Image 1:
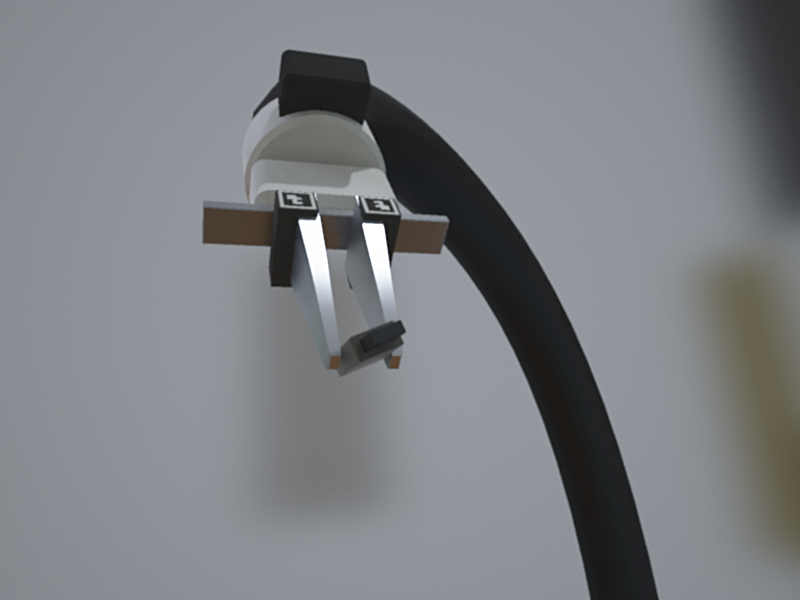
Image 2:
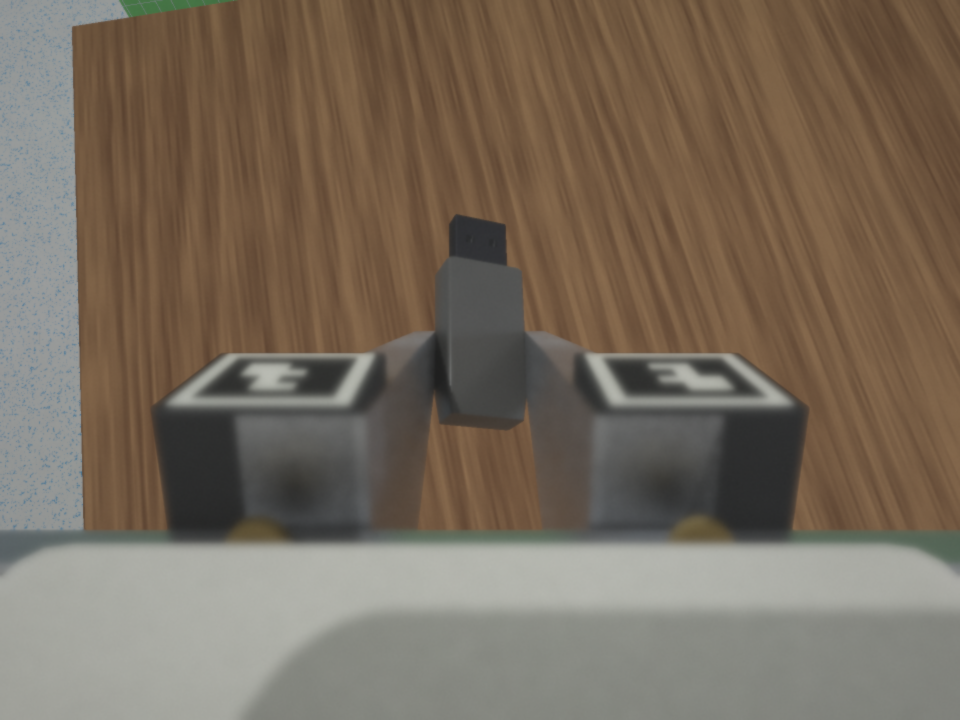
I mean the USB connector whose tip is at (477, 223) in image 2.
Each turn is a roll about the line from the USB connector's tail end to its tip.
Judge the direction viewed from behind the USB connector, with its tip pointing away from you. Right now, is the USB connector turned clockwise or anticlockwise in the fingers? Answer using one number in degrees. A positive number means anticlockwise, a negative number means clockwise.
-22

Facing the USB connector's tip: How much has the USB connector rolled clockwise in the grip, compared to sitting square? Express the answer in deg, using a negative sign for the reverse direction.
-22

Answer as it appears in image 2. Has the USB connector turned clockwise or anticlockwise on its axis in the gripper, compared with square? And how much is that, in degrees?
22 degrees clockwise

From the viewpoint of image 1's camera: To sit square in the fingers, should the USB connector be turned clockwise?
Yes

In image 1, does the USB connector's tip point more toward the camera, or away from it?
Toward

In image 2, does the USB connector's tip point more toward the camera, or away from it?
Away
